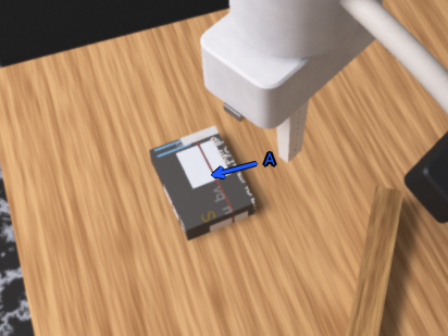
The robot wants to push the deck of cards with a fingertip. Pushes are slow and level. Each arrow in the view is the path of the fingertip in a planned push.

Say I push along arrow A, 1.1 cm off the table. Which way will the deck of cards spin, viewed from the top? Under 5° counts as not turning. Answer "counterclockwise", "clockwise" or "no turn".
no turn
